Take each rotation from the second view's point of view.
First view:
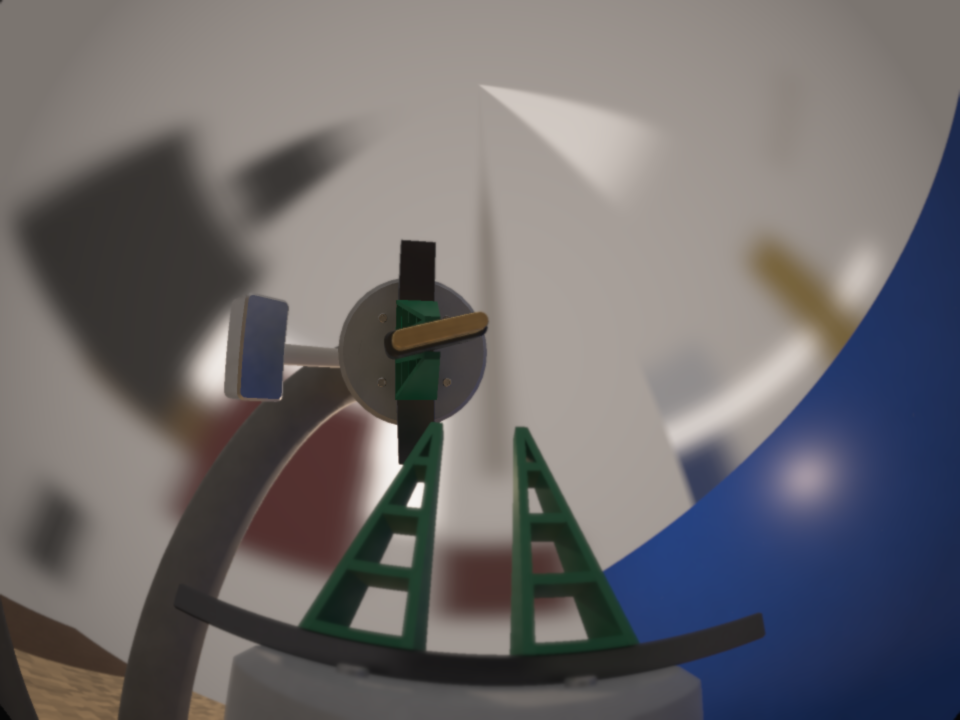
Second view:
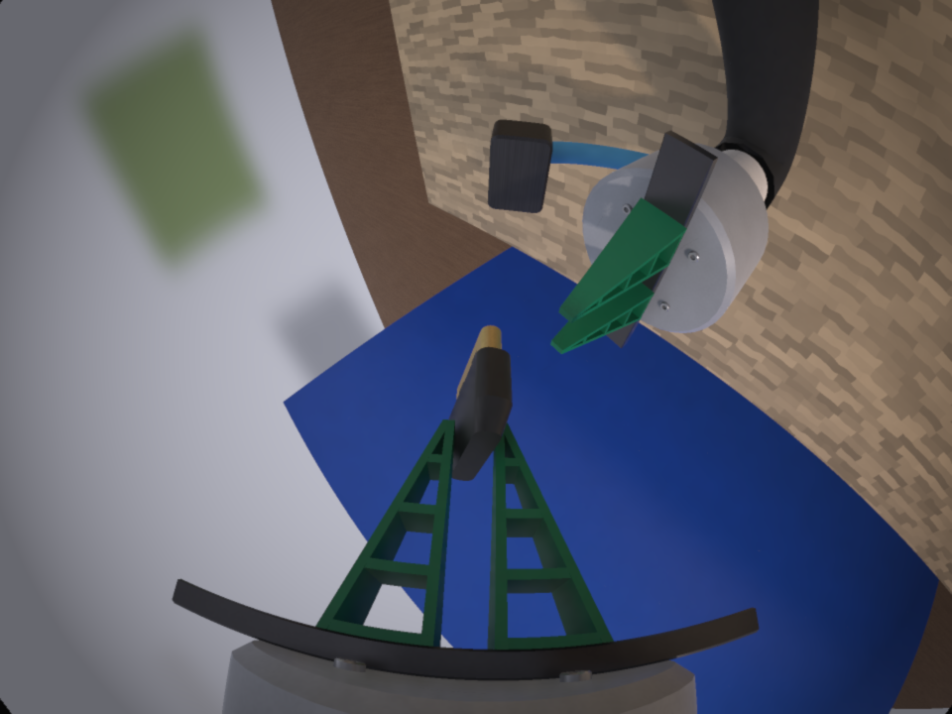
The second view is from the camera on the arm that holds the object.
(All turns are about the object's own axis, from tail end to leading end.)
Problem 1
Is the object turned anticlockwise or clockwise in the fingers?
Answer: Clockwise

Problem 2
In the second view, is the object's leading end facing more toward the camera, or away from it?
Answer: Away

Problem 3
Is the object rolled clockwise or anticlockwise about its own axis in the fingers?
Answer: Clockwise
